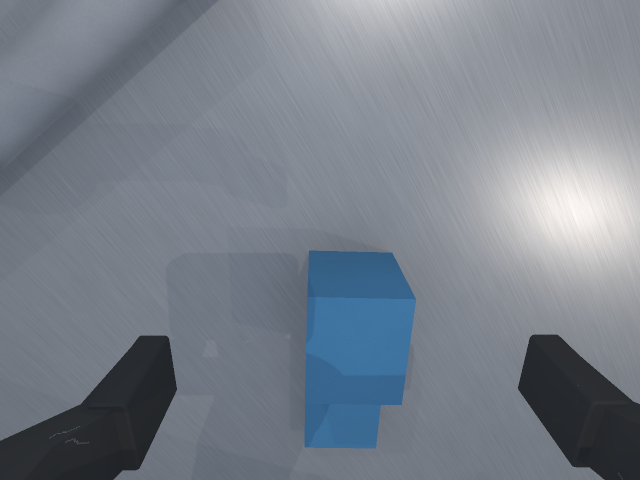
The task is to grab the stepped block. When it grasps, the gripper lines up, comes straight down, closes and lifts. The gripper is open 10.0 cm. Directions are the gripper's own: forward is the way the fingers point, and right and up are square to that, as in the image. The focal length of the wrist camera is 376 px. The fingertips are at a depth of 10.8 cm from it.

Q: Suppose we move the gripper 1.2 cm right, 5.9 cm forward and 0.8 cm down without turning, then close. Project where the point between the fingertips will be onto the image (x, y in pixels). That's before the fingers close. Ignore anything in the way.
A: [364, 290]

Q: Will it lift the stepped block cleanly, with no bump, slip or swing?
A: Yes

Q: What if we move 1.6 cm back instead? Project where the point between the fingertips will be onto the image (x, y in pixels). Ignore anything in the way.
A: [354, 405]

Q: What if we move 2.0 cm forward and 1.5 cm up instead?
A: [345, 282]

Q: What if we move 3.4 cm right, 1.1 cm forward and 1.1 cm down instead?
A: [448, 368]

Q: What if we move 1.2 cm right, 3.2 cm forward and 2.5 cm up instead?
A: [377, 241]

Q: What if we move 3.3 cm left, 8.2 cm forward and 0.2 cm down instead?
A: [267, 258]

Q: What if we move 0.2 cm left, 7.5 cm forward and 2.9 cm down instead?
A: [330, 311]

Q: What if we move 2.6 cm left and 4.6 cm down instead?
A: [266, 478]
